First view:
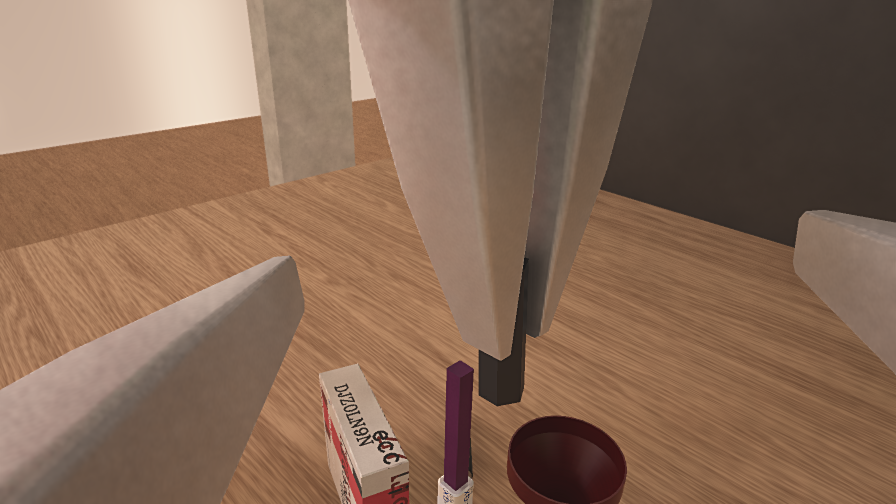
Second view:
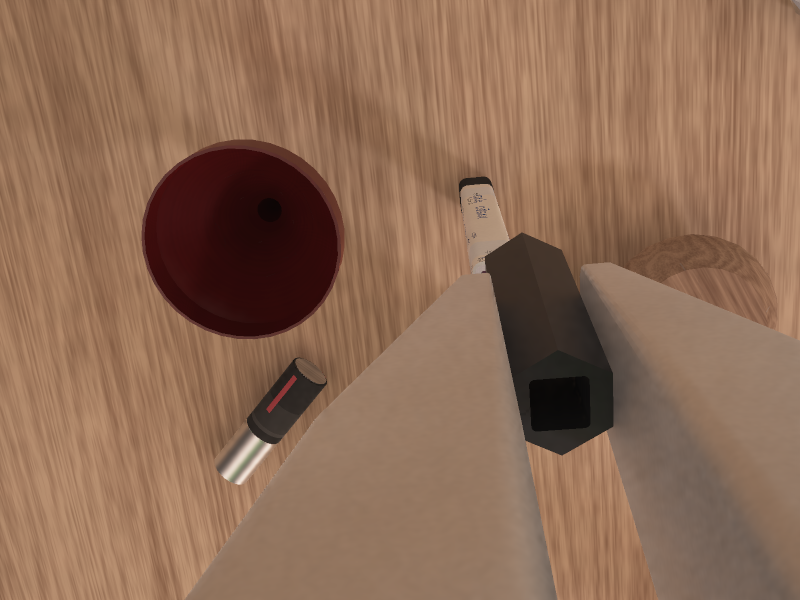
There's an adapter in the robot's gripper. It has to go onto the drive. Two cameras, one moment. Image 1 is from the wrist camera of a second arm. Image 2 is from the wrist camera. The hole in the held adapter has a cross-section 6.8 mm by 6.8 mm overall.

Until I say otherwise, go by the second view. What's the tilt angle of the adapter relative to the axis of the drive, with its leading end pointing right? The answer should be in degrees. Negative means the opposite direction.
1
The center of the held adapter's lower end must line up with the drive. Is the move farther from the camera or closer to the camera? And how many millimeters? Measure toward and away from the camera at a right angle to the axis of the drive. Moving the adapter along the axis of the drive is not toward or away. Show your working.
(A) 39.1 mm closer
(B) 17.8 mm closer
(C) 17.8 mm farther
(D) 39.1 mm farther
The second view: leading end at (523, 273), drive at (517, 373)
The first view: leading end at (501, 392), drive at (460, 368)
Let g be the gap along the axis, d the offset away from the second view's camera, and s the offset to the right in the second view
s ≈ 5.3 mm
In the second view it looks -15.1 mm out along the axis: 0.41 g + 0.91 d - 0.04 s = -15.1
In the first view it looks -6.1 mm out along the axis: 0.79 g + 0.33 d - 0.52 s = -6.1
Solving: g = 3.2 mm, d = -17.8 mm
Final answer: C
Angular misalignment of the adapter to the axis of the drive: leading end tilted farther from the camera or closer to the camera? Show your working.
Leading end at (523, 273)
30 mm back along its center line: (547, 359)
If it were straight, that would be at (548, 343)
The difference has a component of 15.5 px farther from the camera
At about 7.39 px/mm, that's 15.5 / 7.39 = 2.1 mm
Its tail end leans asin(2.1 / 30) = 4° that way, so its leading end points closer to the camera
Final answer: Closer
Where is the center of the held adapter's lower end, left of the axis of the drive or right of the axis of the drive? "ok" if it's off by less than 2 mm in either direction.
Right
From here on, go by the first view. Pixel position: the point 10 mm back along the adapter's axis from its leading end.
(502, 363)
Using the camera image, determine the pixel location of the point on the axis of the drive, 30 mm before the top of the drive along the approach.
(463, 285)
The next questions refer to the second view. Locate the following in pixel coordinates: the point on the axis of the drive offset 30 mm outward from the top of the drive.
(538, 462)
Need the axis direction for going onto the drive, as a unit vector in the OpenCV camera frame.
[0.04, -0.32, 0.95]
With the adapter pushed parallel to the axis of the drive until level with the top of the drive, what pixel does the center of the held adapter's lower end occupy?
(521, 266)
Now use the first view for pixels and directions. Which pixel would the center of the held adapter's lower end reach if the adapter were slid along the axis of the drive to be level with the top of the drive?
(500, 401)
